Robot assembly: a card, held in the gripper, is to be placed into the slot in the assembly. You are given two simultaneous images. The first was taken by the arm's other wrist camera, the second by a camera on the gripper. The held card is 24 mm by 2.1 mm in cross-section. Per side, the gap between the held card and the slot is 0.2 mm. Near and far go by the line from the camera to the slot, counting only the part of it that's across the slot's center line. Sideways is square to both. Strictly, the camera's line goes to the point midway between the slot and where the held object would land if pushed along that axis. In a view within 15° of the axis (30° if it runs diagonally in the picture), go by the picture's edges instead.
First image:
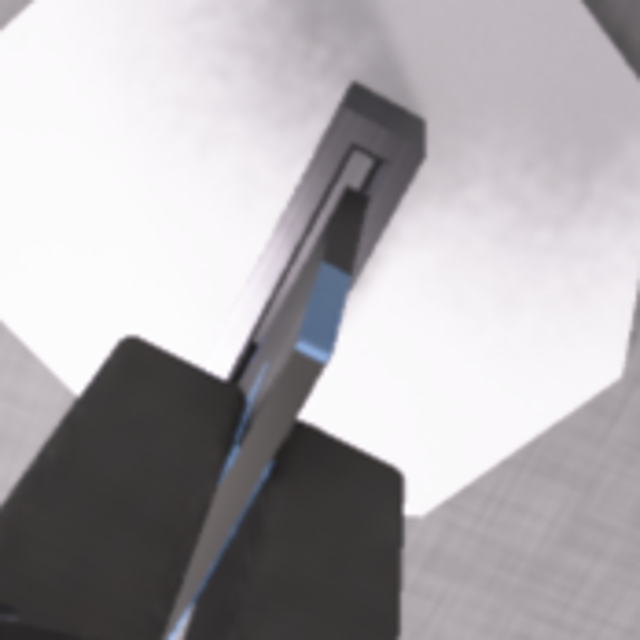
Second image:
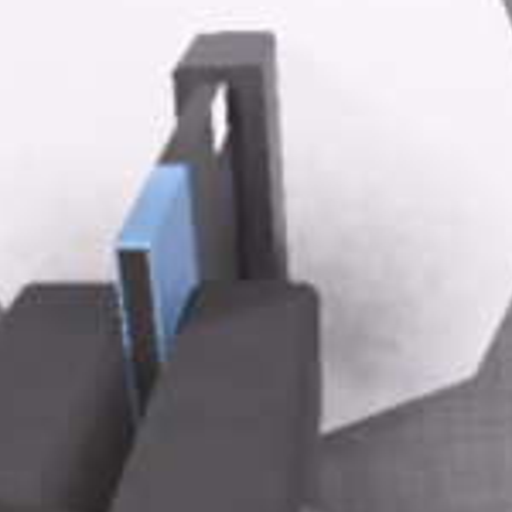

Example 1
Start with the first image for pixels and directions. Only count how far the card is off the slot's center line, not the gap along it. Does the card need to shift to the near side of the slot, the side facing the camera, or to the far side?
near
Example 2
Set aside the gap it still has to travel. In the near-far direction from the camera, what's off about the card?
It's too far from the camera.
